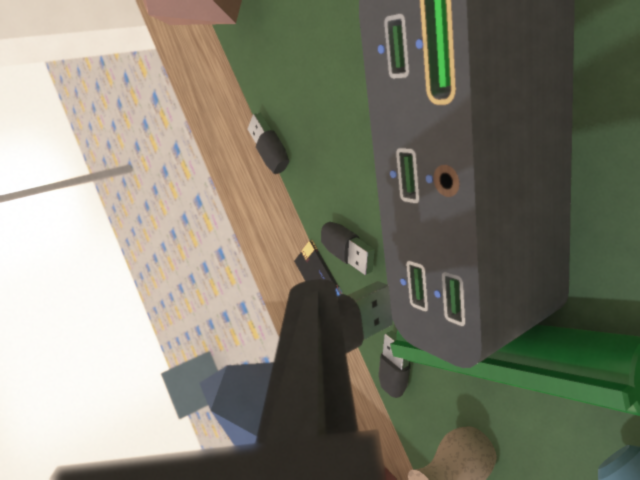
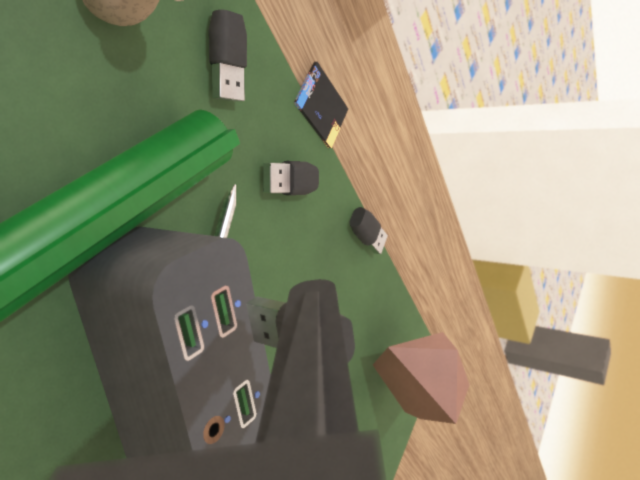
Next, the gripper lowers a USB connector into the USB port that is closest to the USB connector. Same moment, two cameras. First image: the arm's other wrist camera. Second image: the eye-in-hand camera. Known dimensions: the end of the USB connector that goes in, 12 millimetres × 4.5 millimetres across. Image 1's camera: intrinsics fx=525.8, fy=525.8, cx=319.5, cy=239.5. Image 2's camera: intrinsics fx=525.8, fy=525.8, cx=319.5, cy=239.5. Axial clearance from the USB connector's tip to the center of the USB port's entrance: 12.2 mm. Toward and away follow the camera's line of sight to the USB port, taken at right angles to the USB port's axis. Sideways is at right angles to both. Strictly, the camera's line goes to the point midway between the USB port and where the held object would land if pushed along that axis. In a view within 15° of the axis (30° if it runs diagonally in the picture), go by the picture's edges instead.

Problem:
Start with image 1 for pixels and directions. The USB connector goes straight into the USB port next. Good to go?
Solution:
Yes. It's lined up and straight, so guide it straight in.
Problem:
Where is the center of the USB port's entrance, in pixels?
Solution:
[417, 286]
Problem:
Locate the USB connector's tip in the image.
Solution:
[385, 302]
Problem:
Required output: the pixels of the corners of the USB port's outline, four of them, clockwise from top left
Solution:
[409, 264], [422, 268], [425, 308], [412, 303]
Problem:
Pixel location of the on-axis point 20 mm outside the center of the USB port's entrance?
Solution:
[363, 312]
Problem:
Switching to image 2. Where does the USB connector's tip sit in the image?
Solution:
[255, 318]
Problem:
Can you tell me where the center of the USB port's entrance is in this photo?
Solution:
[224, 311]
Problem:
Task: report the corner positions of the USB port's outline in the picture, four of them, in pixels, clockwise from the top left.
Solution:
[213, 295], [226, 288], [234, 326], [222, 334]
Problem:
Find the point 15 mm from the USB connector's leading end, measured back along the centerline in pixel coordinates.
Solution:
[297, 329]
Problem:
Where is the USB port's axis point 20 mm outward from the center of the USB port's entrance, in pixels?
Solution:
[276, 324]
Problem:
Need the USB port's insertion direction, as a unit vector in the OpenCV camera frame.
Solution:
[-0.80, -0.09, 0.60]
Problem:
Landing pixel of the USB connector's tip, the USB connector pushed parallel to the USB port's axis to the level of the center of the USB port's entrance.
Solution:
[224, 311]
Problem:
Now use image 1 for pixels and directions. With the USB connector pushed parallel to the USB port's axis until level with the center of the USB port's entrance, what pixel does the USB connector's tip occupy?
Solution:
[417, 286]
